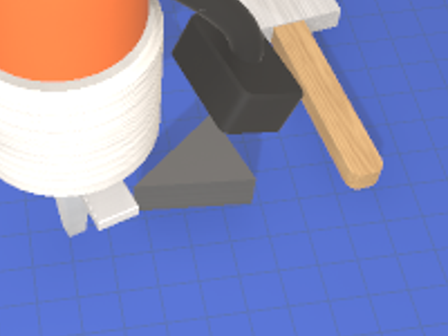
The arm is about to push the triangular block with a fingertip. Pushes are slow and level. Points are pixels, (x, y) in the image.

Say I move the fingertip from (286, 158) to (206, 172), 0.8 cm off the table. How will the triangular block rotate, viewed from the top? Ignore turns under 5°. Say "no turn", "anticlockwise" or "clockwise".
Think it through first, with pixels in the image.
In the image, it goes mostly left.
The center of mass is at (199, 171). Projected to the push's height, it's at (198, 175).
The push's line passes through the center of mass.
Pushing left, through the center of mass, slides it with almost no turn.
Answer: no turn
